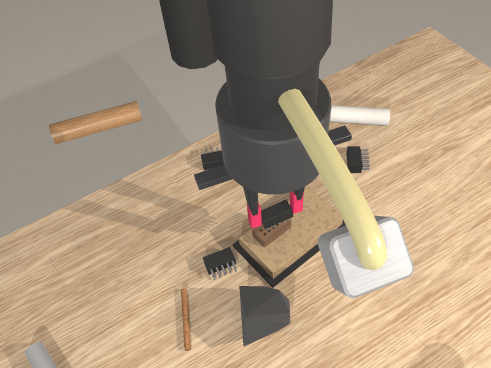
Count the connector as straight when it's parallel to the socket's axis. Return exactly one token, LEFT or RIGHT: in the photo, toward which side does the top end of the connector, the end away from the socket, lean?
LEFT
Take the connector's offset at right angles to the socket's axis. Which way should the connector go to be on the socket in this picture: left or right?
left
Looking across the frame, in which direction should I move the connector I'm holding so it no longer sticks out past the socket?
To the left.
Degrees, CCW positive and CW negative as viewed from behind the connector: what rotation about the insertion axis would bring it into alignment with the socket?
19°
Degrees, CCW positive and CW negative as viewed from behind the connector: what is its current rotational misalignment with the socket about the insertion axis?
-19°
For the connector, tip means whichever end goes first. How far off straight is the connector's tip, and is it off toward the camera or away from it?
7°, away from the camera
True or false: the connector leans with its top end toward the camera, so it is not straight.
True
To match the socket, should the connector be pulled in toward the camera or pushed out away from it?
Pushed out
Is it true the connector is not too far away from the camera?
Yes
